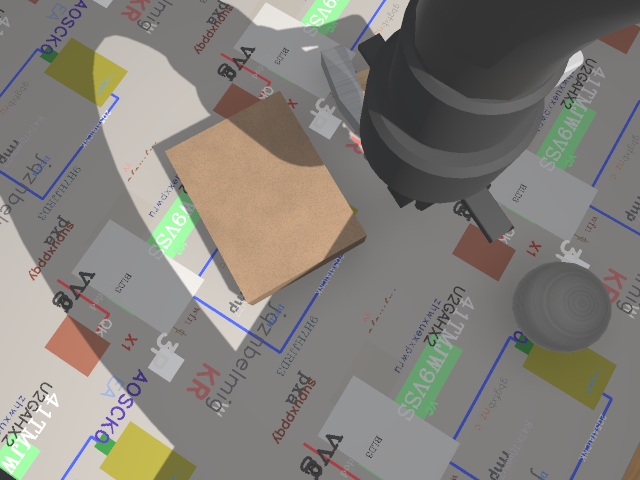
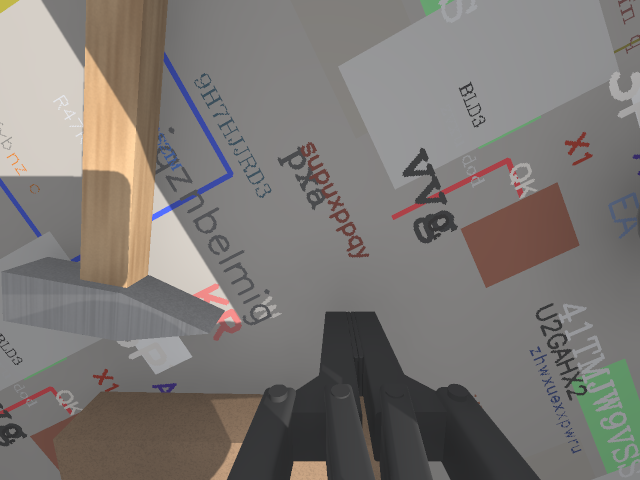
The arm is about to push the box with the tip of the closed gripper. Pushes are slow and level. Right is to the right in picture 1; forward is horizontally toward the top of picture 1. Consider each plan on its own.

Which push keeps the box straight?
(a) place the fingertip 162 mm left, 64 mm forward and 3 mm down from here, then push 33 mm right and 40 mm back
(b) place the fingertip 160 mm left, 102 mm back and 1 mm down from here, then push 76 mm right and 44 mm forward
(a)

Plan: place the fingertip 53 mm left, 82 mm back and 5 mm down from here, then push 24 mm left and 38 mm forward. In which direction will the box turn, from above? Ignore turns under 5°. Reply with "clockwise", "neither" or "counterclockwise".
neither

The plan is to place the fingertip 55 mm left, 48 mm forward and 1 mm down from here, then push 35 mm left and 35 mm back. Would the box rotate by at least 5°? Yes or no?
No

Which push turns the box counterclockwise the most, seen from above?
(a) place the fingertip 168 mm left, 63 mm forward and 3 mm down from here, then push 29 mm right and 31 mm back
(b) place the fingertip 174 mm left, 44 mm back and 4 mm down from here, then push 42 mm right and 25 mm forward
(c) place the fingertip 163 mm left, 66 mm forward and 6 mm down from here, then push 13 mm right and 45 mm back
(c)

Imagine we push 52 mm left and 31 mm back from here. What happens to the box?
It slides, and turns clockwise by about 15° (seen from above).

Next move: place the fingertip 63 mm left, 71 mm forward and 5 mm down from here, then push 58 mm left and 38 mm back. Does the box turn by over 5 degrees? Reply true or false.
true

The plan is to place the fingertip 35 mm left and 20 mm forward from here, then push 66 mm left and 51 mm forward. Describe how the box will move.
It slides, and turns counterclockwise by about 10° (seen from above).

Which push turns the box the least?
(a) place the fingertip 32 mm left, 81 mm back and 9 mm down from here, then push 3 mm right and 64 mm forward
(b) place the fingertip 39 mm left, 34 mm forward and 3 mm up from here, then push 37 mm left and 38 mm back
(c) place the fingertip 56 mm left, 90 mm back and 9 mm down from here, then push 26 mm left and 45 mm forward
(c)
